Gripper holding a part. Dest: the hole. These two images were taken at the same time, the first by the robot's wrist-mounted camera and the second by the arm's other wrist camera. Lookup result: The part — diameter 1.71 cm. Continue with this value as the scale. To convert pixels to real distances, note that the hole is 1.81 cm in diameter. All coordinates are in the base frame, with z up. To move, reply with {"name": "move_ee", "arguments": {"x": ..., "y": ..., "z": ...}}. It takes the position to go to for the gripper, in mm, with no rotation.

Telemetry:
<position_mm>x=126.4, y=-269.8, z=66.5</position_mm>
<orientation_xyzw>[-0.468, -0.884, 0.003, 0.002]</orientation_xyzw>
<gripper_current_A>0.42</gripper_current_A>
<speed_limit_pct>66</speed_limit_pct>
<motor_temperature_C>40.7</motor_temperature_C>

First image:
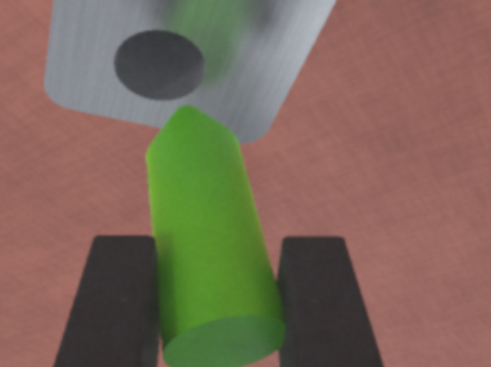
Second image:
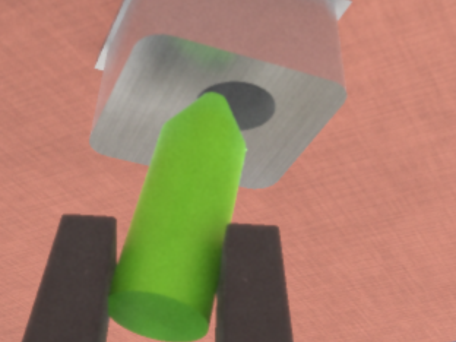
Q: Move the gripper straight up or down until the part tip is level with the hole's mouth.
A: {"name": "move_ee", "arguments": {"x": 126.4, "y": -269.8, "z": 61.7}}
